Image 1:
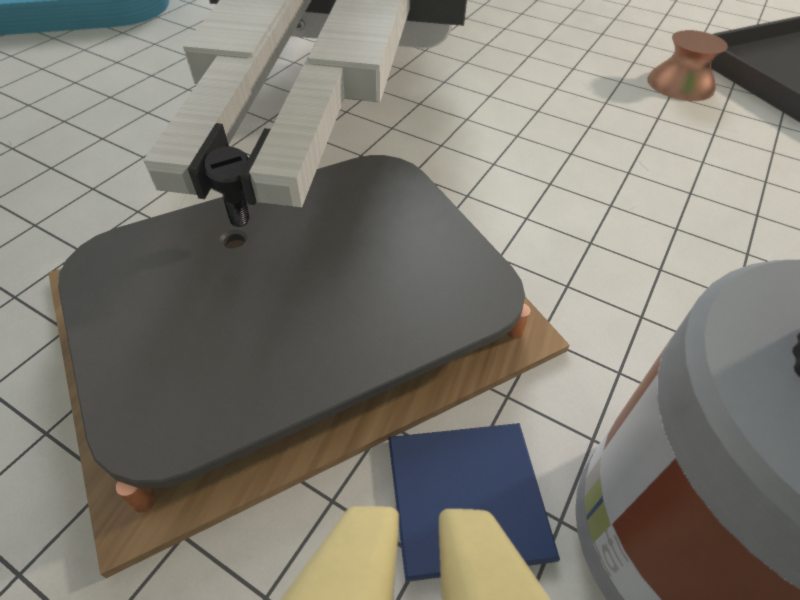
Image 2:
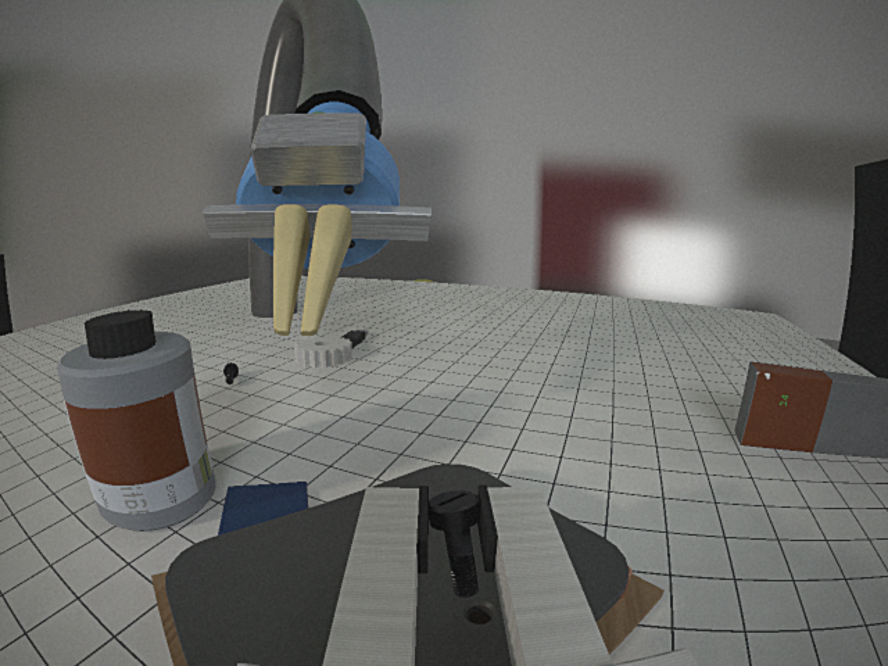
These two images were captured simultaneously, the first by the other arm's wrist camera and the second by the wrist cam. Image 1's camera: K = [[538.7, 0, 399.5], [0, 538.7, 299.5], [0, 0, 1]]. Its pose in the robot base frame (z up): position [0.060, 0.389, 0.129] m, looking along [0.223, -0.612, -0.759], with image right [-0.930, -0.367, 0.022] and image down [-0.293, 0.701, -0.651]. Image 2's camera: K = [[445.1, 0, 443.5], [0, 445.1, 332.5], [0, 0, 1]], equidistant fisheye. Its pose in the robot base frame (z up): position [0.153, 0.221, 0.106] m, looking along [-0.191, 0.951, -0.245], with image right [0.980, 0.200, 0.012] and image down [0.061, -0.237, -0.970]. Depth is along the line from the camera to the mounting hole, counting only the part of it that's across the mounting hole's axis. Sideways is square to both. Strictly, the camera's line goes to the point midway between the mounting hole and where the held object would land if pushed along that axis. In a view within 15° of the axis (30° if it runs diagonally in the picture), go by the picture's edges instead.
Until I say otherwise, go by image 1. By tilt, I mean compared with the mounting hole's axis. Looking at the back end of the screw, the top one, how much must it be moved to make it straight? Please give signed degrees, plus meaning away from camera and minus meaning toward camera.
+16°

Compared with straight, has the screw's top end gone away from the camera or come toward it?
Toward

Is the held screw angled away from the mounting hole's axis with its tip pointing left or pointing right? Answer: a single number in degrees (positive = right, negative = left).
-1

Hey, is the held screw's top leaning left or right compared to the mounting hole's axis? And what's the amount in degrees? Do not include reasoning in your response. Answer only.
1° right

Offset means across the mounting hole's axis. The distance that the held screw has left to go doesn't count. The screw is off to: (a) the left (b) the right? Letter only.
b

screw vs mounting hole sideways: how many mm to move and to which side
3.2 mm, left

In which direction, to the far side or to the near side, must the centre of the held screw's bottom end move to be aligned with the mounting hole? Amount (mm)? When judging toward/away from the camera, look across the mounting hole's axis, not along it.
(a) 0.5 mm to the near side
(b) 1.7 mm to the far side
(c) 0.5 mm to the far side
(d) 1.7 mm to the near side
b

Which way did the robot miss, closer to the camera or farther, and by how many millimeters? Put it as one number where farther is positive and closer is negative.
-1.7 mm

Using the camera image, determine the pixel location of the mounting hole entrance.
(233, 239)

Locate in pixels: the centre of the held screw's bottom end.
(239, 218)

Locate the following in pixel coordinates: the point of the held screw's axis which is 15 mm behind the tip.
(231, 186)

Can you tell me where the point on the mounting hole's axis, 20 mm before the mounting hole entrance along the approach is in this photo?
(217, 185)

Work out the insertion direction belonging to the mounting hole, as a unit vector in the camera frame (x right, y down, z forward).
[-0.02, 0.65, 0.76]

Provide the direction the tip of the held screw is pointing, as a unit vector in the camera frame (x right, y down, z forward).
[-0.13, 0.43, 0.89]

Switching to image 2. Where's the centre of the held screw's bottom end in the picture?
(466, 591)

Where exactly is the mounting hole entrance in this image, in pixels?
(479, 612)

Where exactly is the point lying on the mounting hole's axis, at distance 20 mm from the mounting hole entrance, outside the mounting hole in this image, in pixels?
(485, 556)

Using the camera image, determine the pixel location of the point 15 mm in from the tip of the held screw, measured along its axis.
(458, 537)

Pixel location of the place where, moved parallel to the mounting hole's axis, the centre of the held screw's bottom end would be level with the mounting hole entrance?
(465, 613)

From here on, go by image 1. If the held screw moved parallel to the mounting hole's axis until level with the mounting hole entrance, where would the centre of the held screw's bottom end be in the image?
(245, 240)

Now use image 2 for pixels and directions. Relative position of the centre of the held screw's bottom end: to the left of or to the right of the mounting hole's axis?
left

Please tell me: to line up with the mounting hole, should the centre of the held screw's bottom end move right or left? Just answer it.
right

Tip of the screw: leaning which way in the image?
Right

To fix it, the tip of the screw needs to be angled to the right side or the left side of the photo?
It needs to be angled to the left side.
